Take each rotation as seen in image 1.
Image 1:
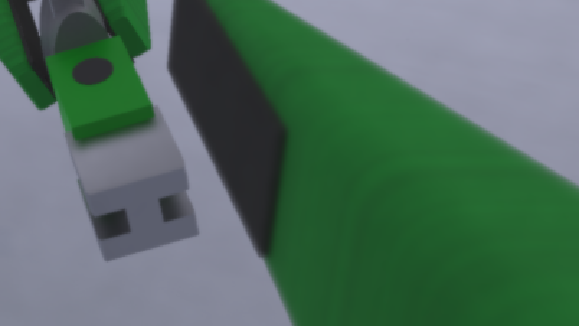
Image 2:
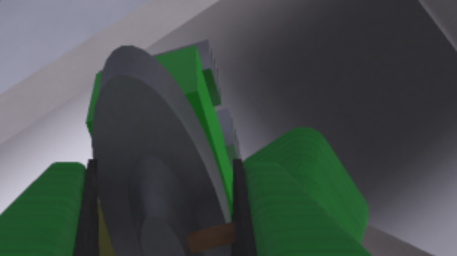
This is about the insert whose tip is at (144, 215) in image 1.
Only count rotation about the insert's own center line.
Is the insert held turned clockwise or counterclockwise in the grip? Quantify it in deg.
17° clockwise
